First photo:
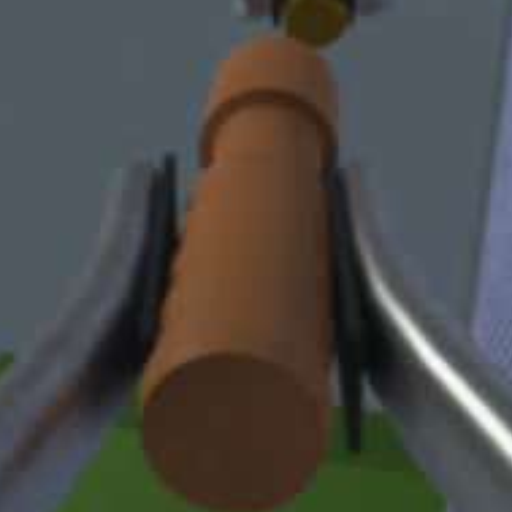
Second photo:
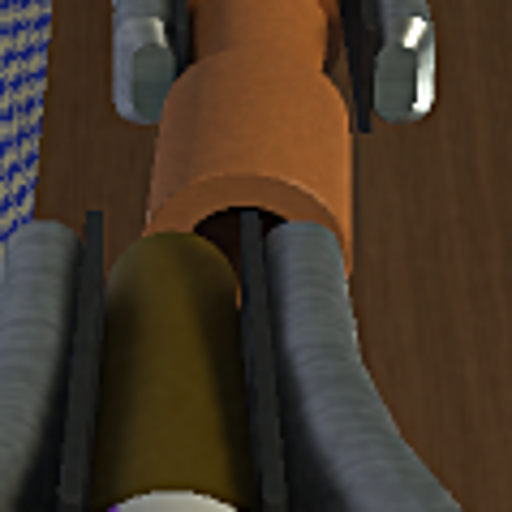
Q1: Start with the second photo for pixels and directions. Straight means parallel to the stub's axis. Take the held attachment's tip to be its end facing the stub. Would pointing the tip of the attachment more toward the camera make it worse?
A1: No
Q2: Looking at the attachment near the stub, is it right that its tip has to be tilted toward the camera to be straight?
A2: Yes
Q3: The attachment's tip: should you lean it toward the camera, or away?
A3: toward
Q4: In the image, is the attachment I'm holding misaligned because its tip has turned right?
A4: No
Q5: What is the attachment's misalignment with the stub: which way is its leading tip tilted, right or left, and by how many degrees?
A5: Left, 5 degrees
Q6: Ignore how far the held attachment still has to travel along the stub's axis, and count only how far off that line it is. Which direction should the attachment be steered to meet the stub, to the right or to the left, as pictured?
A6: It should be steered to the left.
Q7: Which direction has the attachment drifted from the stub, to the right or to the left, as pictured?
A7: It has drifted to the right.
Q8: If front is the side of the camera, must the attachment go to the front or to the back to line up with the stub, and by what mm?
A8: To the front, 2.8 mm.
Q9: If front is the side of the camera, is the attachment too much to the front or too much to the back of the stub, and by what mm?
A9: Too much to the back, 2.8 mm.
